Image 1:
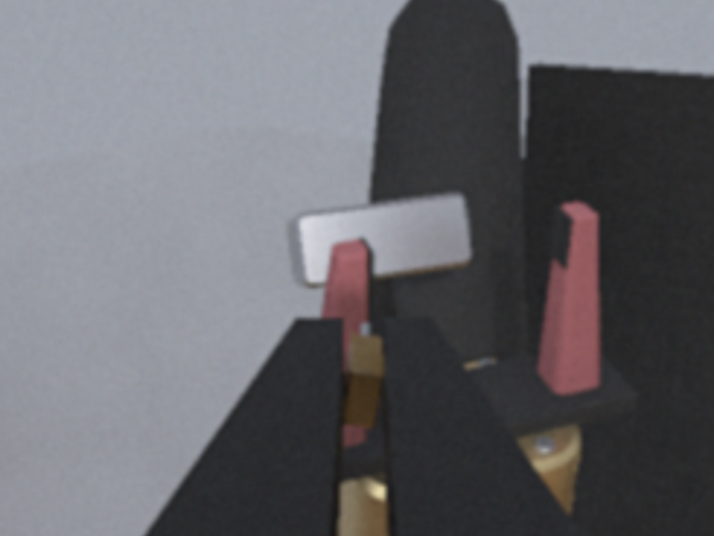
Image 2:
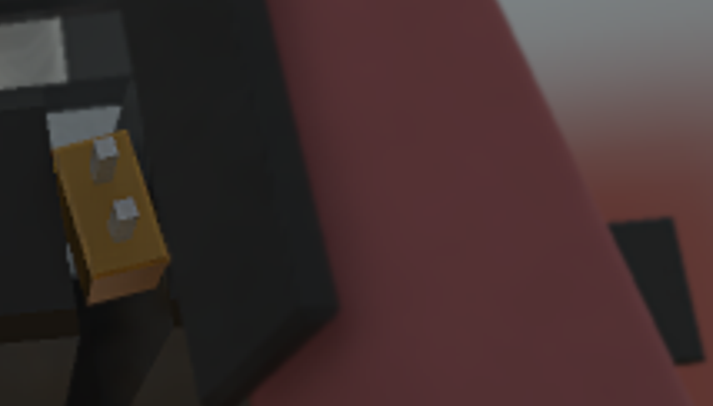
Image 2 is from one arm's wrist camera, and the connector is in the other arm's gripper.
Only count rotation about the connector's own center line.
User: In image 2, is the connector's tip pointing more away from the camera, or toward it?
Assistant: Toward
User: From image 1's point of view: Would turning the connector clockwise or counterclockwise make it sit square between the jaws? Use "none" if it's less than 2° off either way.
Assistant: Counterclockwise
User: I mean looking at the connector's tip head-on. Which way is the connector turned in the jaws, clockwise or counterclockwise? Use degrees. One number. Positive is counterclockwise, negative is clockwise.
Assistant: 9
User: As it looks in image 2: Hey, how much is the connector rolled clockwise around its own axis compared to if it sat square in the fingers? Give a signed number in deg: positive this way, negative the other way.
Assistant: -9
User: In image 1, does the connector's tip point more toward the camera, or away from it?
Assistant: Away
